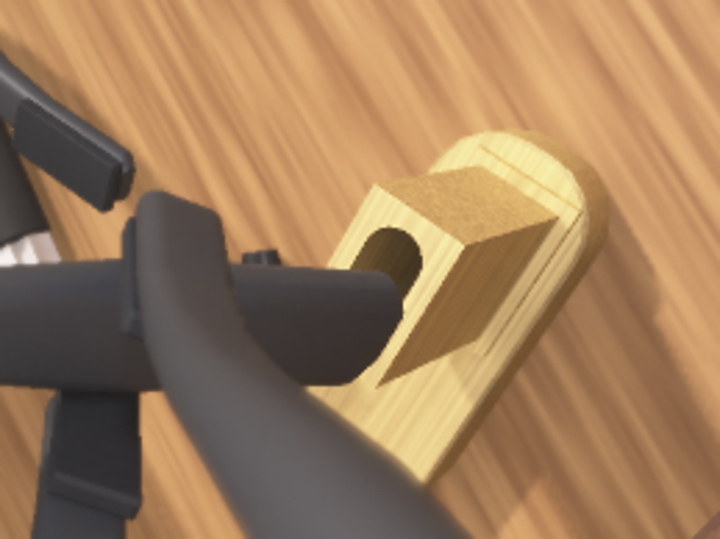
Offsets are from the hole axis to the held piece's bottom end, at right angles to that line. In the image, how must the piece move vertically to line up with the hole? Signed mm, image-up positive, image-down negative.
+5.0 mm
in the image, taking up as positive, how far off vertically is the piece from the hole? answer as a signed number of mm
-5.0 mm
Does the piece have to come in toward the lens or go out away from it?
out
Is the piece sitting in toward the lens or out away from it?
in
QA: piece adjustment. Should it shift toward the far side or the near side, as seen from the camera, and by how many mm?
Far side, 3.2 mm
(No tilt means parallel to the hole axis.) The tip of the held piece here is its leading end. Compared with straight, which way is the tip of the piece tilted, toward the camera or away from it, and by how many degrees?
Toward the camera, 9°
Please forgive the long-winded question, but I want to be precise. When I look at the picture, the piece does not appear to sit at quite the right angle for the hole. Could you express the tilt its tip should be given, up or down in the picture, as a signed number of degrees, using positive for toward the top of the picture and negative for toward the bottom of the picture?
+13°
